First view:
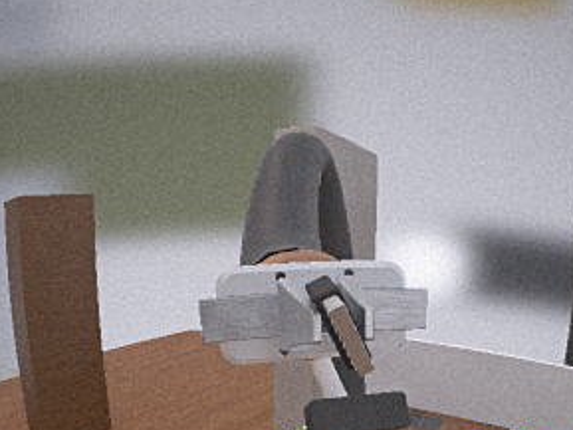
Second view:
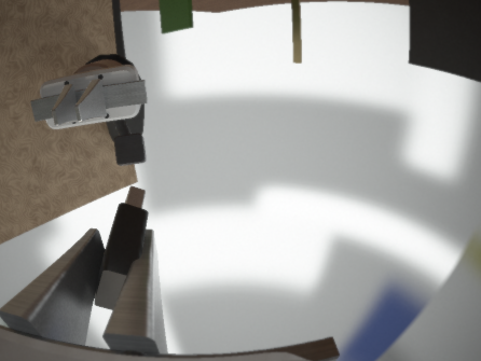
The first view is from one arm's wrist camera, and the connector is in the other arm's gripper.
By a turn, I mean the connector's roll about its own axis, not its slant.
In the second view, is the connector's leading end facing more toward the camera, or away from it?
away

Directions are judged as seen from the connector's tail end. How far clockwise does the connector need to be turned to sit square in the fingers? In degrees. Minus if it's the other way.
-26

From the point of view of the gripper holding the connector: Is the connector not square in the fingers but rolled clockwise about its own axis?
yes
